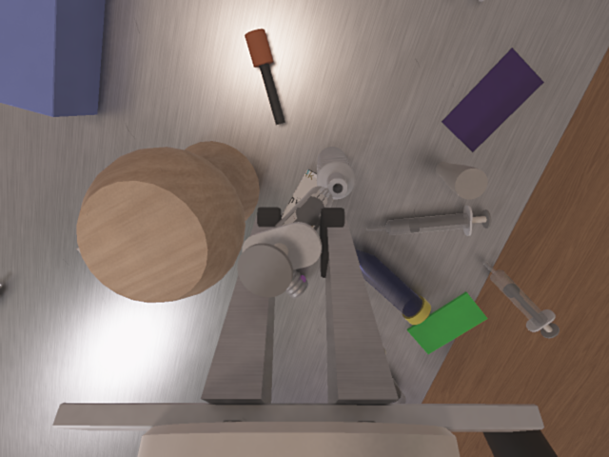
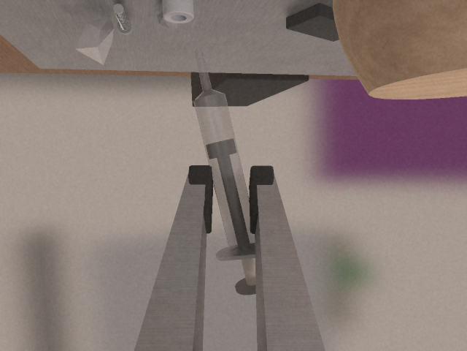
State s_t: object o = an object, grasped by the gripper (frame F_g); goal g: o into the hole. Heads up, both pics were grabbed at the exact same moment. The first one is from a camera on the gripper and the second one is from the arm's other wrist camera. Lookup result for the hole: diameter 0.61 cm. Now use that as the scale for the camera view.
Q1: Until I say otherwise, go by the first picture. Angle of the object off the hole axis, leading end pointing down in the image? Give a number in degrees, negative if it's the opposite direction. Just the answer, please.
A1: +1
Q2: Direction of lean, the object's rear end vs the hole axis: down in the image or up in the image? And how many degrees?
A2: Up, 1°
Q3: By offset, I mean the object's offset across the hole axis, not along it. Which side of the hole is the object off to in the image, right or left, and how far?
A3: Left, 7 mm
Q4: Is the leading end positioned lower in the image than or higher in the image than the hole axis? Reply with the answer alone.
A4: Higher
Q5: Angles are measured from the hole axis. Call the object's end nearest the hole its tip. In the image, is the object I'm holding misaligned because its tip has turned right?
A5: Yes
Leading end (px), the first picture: (326, 190)
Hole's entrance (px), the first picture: (337, 188)
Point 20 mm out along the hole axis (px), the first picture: (339, 197)
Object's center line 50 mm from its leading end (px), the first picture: (305, 218)
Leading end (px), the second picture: (198, 50)
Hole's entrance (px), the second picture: (178, 18)
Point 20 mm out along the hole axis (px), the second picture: (181, 70)
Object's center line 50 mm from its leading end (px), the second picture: (227, 173)
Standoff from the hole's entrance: 12 mm
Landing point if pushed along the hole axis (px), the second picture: (196, 18)
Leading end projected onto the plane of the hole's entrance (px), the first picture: (325, 185)
